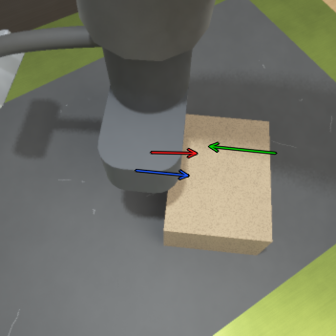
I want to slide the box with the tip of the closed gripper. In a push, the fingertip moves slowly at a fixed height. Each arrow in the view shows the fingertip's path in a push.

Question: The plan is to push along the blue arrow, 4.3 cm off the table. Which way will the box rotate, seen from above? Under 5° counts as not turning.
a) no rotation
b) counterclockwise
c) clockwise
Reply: a
